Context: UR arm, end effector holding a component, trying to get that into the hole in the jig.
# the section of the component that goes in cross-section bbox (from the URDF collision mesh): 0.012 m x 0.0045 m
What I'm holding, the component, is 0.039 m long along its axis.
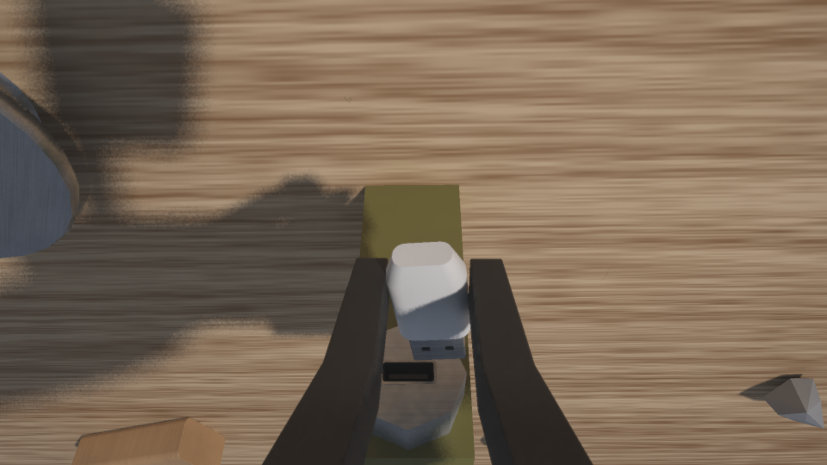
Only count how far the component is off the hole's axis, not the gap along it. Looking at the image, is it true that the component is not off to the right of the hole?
No
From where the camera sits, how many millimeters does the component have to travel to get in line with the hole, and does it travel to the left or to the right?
7.6 mm, to the left
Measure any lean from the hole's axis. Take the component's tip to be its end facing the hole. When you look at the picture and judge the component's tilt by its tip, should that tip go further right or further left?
The tip should go further left.
